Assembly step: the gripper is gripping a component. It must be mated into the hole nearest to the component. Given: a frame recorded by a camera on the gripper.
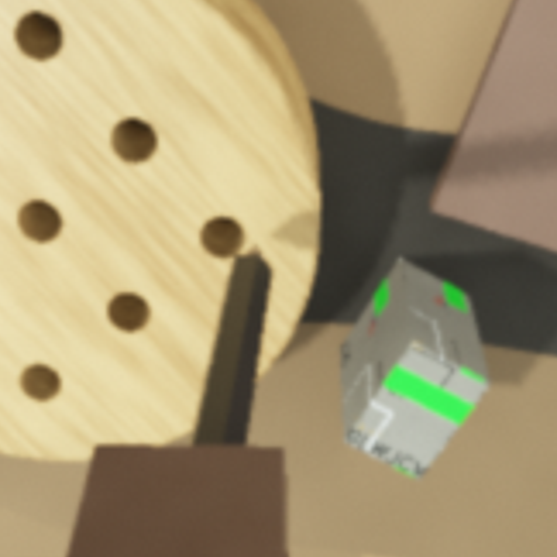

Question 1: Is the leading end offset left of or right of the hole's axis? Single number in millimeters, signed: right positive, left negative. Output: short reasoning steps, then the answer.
Leading end at (255, 246), hole at (222, 237)
Gap along the axis ≈ 5.1 mm
Pushed straight in, it lands at (256, 237)
Its miss has a component of 33.8 px right
Scale that way ≈ 5.12 px/mm
Offset = 33.8 / 5.12 = 6.6 mm
Final answer: 6.6
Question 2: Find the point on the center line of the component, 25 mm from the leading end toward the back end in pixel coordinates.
(245, 300)
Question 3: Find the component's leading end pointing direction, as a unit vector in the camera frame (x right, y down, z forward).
[0.06, -0.49, 0.87]
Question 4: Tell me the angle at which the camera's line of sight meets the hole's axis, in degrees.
22
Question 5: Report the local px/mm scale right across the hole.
5.1
